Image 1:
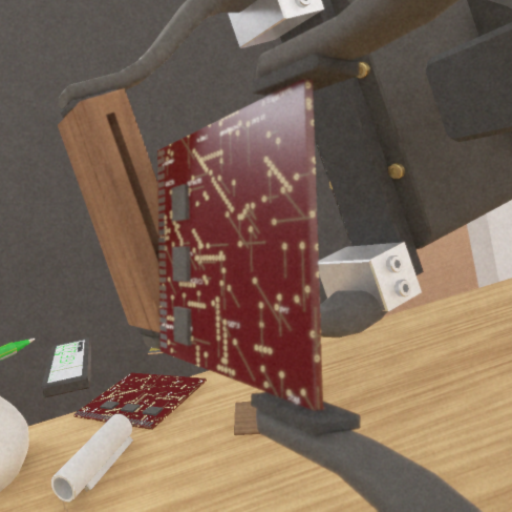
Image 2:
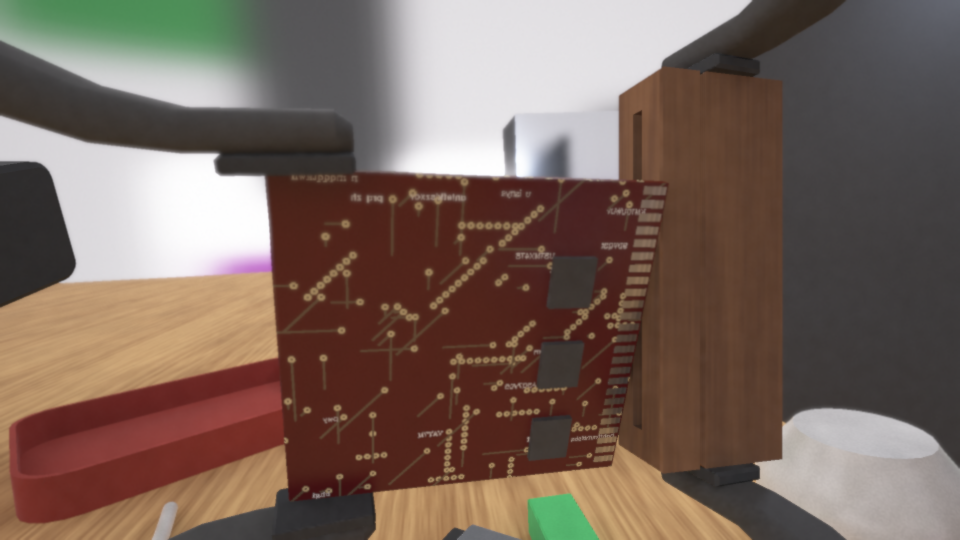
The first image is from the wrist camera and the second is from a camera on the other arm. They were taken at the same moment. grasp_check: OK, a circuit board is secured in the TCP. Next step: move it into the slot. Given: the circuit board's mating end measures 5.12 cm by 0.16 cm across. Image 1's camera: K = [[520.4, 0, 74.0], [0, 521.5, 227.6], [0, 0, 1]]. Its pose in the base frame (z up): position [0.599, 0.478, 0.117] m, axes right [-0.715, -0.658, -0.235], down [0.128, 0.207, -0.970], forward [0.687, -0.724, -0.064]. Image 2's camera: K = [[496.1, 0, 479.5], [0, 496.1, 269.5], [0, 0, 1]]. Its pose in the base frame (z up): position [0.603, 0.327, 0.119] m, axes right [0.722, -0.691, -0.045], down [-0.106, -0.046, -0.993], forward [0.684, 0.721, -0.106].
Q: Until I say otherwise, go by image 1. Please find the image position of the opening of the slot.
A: [144, 209]
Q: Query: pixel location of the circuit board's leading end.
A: [161, 249]
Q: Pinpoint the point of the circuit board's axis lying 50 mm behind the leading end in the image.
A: [292, 242]
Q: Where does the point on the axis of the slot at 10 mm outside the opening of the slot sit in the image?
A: [161, 204]
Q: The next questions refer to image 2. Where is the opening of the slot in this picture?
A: [637, 269]
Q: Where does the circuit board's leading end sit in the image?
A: [635, 337]
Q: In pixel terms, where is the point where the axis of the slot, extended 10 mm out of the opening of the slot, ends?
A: [582, 269]
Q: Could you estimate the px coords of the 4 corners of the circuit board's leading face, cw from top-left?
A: [663, 185], [669, 187], [613, 463], [609, 457]
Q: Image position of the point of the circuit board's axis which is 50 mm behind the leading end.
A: [316, 351]
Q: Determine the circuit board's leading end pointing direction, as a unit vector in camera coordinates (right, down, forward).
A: [0.97, -0.01, 0.23]
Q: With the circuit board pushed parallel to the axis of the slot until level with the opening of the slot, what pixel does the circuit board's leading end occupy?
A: [638, 337]
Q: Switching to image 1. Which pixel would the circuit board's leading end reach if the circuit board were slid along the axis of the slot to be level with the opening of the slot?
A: [160, 249]
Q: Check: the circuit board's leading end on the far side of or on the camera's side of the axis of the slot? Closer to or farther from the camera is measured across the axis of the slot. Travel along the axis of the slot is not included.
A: far side
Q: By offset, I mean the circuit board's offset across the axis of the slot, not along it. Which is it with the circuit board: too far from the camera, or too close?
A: Too far from the camera, 2.4 mm.
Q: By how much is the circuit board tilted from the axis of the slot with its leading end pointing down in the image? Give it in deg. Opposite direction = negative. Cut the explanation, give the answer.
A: -1
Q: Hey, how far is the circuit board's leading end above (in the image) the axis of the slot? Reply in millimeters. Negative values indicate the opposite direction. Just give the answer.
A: -10.8
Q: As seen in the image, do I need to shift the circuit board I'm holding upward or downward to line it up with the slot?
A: upward
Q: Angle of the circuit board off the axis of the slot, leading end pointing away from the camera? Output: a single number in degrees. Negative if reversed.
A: +1
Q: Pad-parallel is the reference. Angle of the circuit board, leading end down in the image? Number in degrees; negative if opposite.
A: +2
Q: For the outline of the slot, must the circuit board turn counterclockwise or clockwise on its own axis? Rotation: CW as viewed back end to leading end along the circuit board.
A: counterclockwise
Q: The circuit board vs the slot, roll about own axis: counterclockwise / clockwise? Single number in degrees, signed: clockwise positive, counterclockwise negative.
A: +20
